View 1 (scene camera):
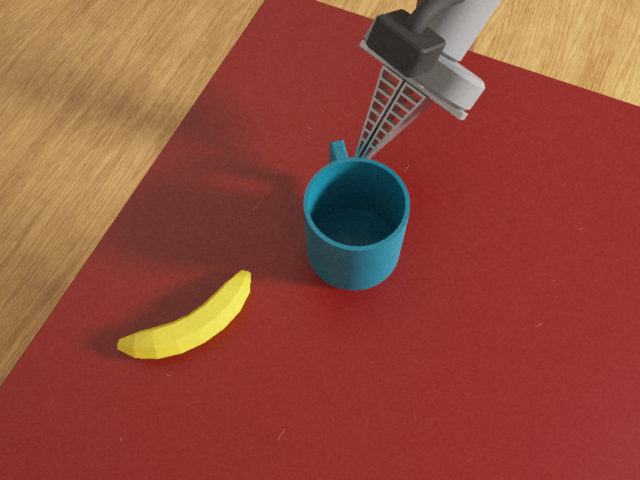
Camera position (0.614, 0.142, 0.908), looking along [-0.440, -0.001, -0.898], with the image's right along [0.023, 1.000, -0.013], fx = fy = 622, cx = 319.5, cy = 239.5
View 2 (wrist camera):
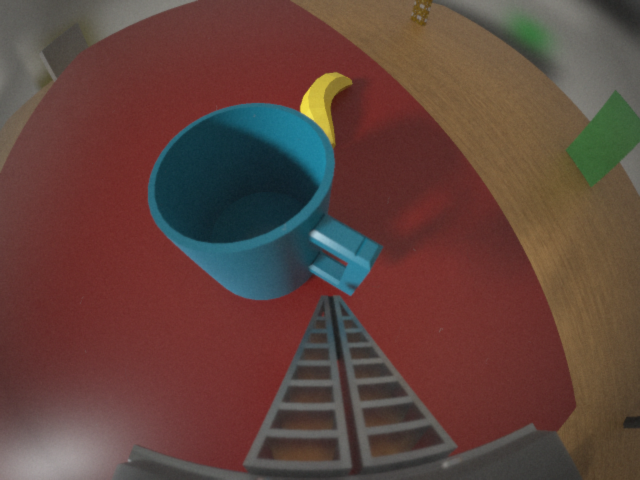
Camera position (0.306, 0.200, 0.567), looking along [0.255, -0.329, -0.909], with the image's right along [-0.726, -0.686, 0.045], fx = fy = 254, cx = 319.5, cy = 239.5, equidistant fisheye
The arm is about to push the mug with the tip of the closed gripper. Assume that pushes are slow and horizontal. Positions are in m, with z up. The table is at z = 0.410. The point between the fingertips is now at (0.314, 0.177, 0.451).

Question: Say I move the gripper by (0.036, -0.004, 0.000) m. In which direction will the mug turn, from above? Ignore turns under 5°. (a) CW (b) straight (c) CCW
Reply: b

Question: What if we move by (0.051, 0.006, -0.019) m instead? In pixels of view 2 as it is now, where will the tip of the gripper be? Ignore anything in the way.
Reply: (255, 252)

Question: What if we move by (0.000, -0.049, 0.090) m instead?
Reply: (480, 85)

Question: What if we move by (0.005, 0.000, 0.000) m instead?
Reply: (323, 293)

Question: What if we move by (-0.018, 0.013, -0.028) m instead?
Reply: (333, 347)

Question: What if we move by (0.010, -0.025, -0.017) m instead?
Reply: (345, 262)
